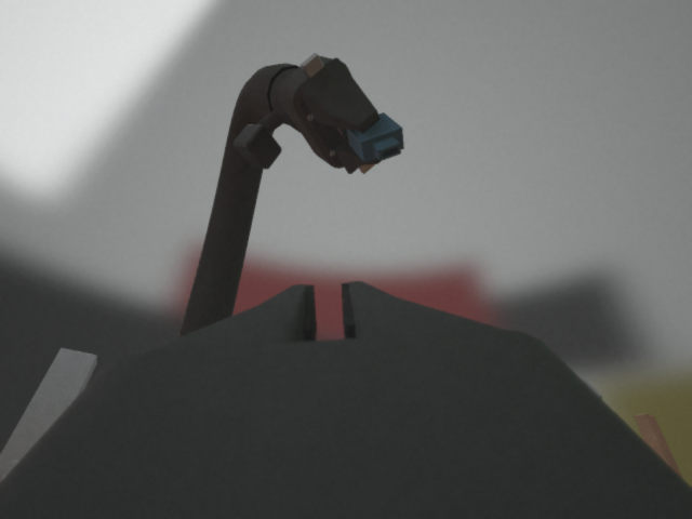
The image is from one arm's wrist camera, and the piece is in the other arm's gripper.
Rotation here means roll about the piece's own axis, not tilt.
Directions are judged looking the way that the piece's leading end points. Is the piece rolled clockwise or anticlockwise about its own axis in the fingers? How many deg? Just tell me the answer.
anticlockwise, 17 degrees
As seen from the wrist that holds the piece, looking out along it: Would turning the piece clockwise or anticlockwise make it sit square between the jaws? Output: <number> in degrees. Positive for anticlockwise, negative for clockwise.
-17
